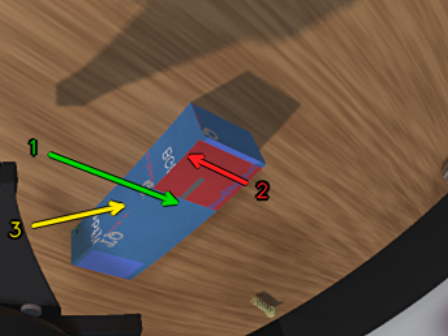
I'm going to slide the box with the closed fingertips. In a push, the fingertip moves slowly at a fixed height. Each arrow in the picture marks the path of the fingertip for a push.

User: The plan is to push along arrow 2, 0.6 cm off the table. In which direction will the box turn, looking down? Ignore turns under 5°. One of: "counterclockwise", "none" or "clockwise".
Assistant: counterclockwise
